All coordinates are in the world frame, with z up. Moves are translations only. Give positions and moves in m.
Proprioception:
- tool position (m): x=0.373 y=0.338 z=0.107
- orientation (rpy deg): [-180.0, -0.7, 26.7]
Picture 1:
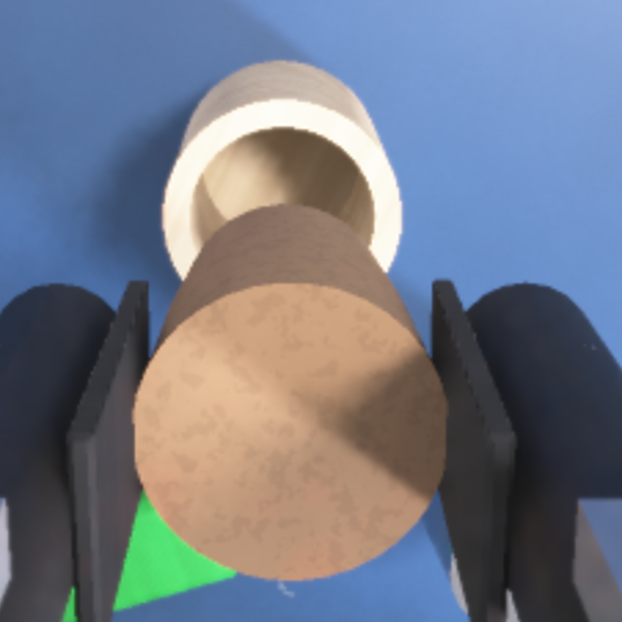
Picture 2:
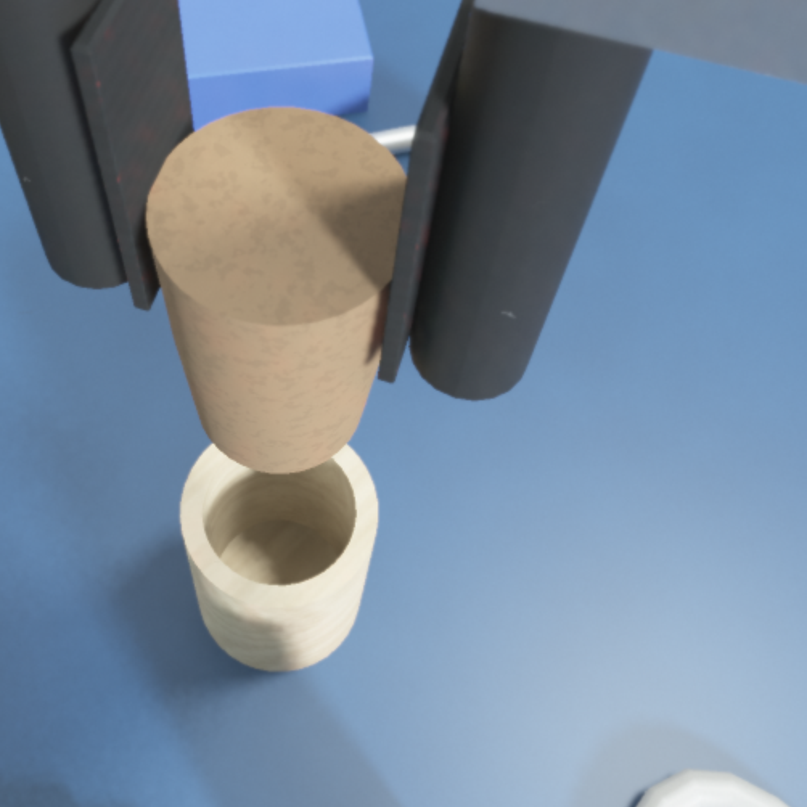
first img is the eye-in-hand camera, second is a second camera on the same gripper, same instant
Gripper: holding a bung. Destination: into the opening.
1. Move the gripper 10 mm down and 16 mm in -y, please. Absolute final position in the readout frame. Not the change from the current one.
x=0.373 y=0.322 z=0.097
